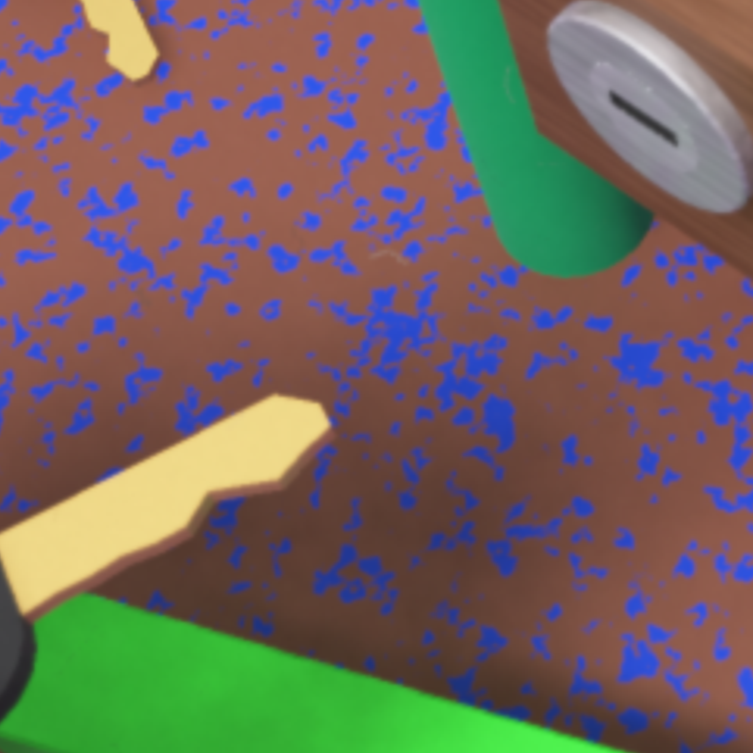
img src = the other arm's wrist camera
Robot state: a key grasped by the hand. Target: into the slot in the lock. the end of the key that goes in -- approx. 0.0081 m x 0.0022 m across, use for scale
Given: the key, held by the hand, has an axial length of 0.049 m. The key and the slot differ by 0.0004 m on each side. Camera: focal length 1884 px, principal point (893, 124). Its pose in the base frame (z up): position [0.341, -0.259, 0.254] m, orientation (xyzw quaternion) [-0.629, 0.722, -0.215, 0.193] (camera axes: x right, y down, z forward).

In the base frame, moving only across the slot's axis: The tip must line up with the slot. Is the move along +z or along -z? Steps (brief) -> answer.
Move down in the image ≈ 0.9 mm, along [-0.62, -0.62, -0.48]
Move farther from the camera ≈ 1.6 mm, along [0.34, 0.34, -0.88]
z: 0.9 × -0.48 + 1.6 × -0.88 = -1.8 mm
So: -z
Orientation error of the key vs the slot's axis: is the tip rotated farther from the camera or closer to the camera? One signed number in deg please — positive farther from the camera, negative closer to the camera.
-9
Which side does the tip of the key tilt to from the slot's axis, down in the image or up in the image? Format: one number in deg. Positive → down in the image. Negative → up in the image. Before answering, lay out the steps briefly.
Tip at (327, 420)
20 mm back along its center line: (105, 534)
If it were straight, that would be at (150, 596)
The difference has a component of 76.1 px up in the image
At about 12.01 px/mm, that's 76.1 / 12.01 = 6.3 mm
Its back end leans asin(6.3 / 20) = 18° that way, so its tip points down in the image
So: 18
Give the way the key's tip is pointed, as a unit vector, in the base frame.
[0.41, -0.91, -0.02]
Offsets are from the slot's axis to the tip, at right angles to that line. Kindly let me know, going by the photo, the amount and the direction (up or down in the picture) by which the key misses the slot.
Up, 0.9 mm
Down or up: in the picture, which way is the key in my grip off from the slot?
up
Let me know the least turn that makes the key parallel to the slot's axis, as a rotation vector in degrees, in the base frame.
[-1, -1, 20]
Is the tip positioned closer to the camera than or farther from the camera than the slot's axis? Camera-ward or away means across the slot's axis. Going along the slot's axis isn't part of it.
Closer
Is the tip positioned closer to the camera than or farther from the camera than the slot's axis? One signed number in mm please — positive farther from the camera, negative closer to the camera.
-1.6
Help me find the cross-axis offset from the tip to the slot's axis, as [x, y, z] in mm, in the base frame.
[0.0, 0.0, -1.8]
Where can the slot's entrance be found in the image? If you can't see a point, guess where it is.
(643, 118)
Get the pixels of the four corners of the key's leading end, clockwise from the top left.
(319, 403), (325, 414), (335, 436), (330, 425)
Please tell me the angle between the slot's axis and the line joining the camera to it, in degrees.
69
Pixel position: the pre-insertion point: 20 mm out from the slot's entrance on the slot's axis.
(501, 260)
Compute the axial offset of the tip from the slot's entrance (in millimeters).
41.5
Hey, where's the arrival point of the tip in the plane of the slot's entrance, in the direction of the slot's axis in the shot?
(641, 108)
